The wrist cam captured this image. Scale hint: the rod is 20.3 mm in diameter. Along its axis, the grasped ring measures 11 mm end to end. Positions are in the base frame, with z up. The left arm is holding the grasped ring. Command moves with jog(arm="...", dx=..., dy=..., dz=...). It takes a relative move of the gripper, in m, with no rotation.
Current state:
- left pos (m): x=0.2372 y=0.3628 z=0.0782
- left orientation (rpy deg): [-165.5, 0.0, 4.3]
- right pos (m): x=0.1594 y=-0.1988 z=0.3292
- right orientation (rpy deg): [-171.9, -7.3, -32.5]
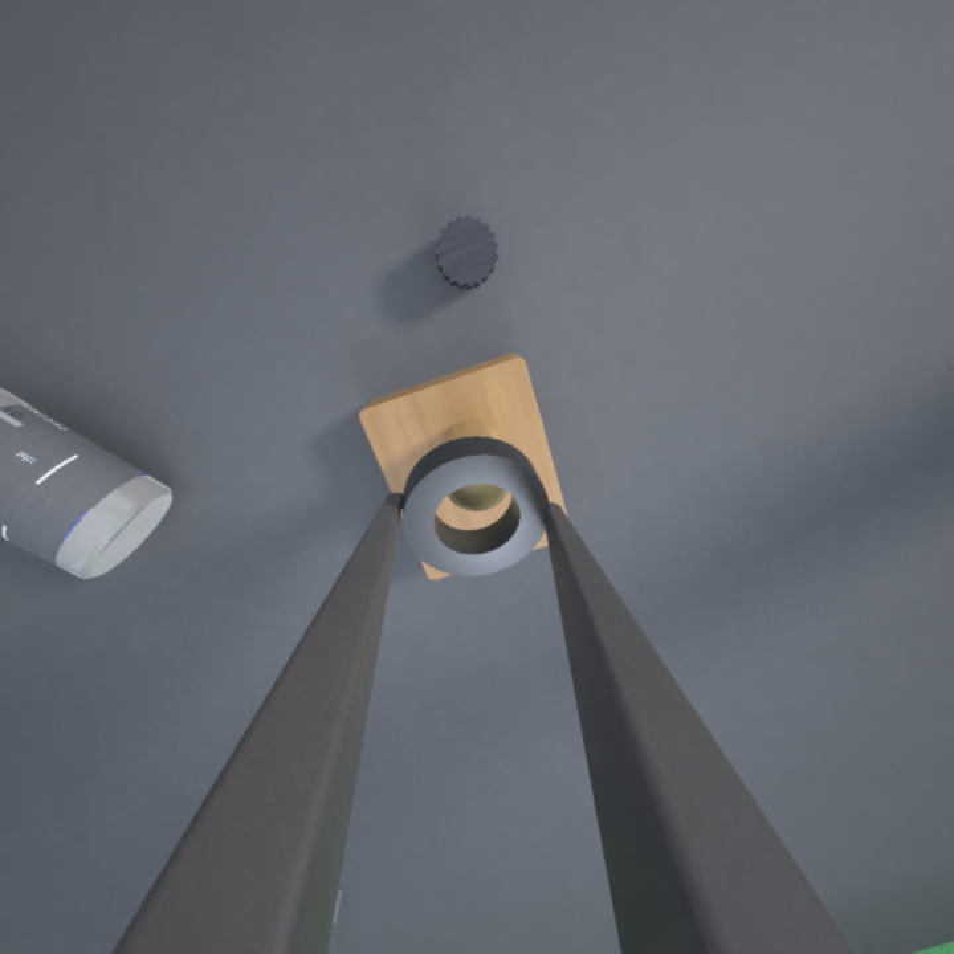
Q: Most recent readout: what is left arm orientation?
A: [-165.5, 0.0, 4.3]
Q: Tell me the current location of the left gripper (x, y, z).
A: x=0.2372 y=0.3628 z=0.0782
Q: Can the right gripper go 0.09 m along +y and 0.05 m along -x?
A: jog(arm="right", dx=-0.0500, dy=0.0900, dz=0.0000)
